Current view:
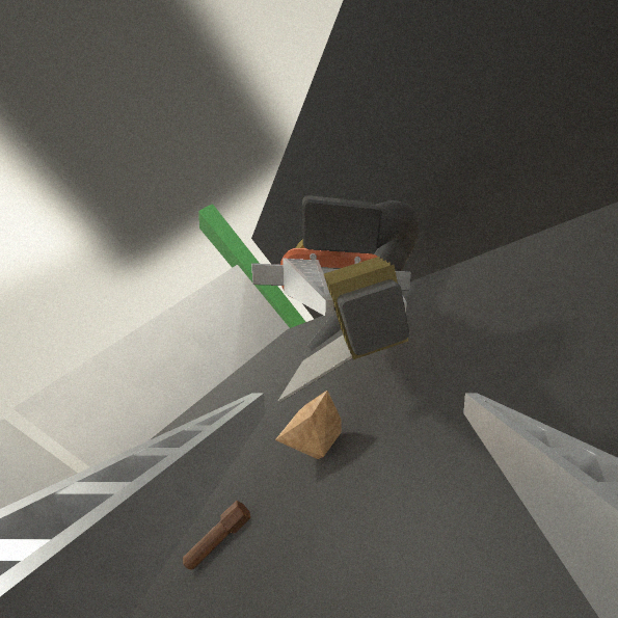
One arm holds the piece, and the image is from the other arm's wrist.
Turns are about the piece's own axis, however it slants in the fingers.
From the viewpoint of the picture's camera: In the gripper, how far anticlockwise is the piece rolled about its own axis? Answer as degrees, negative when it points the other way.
19

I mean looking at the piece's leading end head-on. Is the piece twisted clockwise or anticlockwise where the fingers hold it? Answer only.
Anticlockwise

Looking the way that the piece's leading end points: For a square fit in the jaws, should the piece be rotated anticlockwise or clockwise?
Anticlockwise
